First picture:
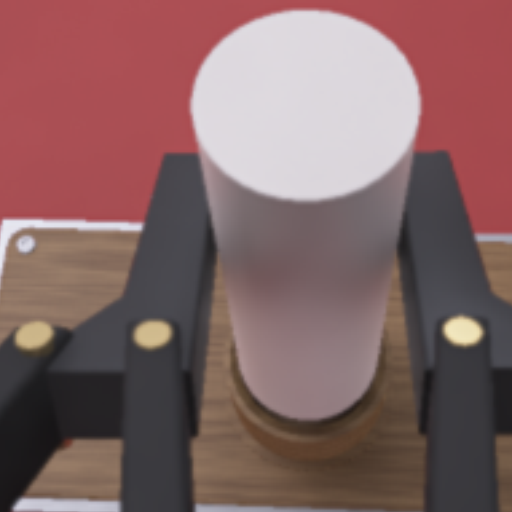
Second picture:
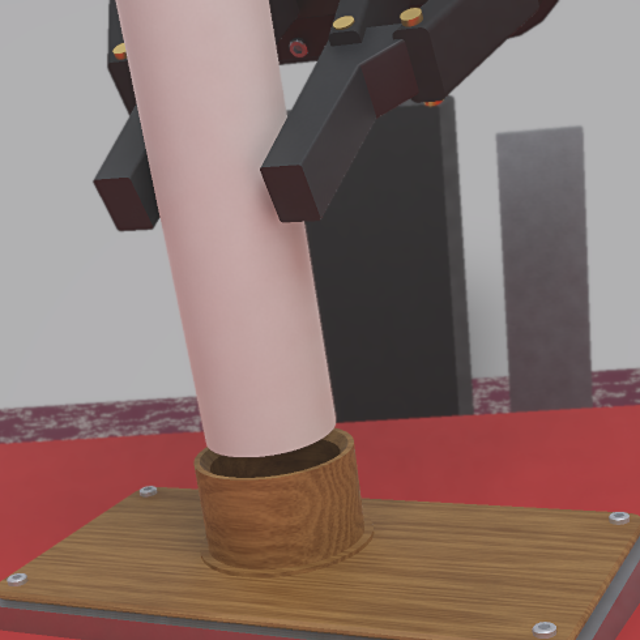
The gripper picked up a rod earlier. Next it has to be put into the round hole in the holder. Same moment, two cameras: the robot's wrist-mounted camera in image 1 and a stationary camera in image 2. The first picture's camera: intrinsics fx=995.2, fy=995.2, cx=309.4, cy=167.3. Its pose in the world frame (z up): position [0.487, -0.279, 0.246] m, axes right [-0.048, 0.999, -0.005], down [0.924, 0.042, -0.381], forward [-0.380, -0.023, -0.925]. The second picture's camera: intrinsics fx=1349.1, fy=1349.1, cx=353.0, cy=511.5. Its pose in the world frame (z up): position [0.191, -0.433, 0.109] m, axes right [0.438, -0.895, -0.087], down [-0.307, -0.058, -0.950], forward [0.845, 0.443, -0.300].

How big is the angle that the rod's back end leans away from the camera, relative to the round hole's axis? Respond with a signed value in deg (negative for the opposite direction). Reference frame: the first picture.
3

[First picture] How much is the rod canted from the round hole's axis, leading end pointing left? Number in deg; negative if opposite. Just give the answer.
0

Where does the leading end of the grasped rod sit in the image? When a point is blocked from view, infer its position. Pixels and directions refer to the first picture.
(308, 350)

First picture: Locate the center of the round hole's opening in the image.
(308, 356)

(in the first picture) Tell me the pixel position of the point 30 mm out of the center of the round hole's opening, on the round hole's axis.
(307, 311)

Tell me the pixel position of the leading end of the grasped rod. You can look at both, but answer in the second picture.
(271, 430)

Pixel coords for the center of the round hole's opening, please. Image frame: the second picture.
(273, 450)

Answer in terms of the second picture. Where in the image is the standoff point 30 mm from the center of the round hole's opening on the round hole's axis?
(254, 320)

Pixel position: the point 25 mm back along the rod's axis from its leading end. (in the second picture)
(251, 323)

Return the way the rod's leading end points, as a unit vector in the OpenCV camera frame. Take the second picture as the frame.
[0.14, 0.90, 0.41]

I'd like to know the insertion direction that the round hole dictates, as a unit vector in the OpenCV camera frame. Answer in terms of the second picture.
[0.12, 0.92, 0.36]

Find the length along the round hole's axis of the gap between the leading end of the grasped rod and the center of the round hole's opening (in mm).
4.7

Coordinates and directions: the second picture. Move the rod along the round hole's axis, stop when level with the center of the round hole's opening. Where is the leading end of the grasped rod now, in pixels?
(274, 450)

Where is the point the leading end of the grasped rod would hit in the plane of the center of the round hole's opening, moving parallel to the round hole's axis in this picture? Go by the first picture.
(308, 357)

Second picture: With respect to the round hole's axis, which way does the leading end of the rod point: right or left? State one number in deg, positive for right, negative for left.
2

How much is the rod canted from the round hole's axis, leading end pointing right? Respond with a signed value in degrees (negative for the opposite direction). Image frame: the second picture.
2
